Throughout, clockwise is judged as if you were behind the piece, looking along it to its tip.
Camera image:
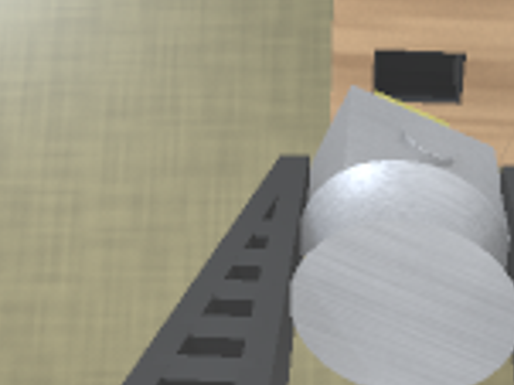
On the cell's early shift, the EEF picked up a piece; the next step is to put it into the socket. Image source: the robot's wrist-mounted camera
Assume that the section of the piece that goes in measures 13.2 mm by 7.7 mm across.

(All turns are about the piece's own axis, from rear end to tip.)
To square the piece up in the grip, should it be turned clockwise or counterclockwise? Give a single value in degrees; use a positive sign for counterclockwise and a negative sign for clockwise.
23

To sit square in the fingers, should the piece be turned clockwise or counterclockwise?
counterclockwise
